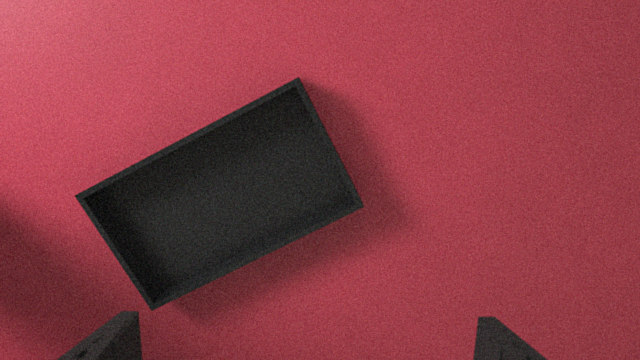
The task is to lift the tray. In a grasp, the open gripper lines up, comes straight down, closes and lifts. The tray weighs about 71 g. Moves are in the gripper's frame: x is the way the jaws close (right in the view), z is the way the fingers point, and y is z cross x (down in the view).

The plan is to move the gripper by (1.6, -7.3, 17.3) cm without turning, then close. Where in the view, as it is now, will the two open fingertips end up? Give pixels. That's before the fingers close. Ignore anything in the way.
(265, 74) and (413, 77)

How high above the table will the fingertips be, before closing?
1.0 cm

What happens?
A finger catches its edge, and pushes it aside.

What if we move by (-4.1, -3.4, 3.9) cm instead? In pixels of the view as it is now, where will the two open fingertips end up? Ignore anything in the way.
(57, 181) and (328, 186)

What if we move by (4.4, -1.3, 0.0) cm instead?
(300, 297) and (637, 303)

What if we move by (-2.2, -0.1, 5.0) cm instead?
(133, 258) and (373, 262)

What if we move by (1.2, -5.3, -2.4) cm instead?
(136, 166) and (610, 176)

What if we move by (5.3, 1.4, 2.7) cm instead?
(328, 330) and (594, 334)
